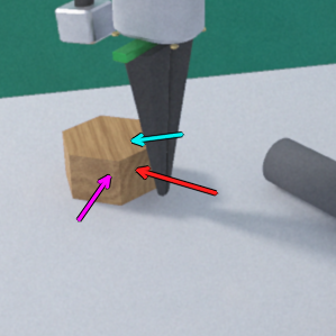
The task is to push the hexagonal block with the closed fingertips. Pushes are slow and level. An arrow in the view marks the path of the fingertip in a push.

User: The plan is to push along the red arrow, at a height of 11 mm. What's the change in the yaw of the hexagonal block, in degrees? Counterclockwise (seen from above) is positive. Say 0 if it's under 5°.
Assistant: 9
